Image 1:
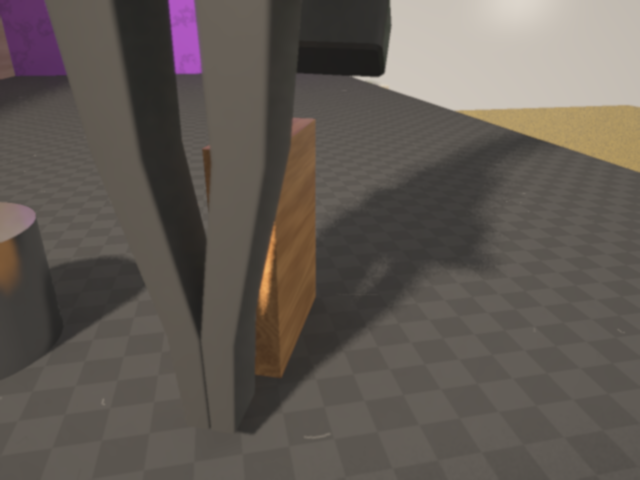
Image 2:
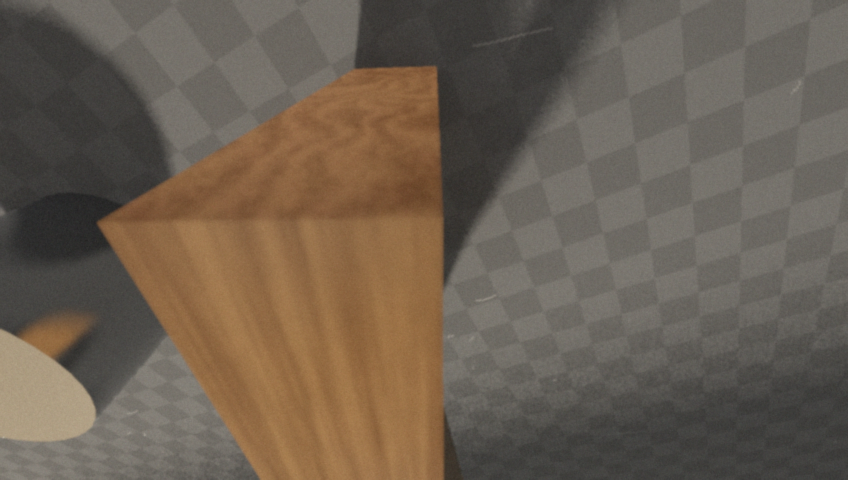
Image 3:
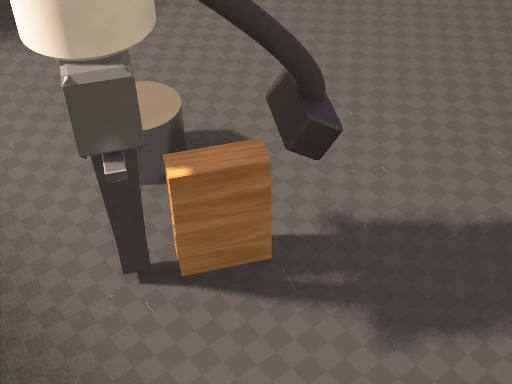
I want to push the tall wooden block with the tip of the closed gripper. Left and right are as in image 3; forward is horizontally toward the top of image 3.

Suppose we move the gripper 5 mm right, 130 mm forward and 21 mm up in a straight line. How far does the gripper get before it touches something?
About 73 mm
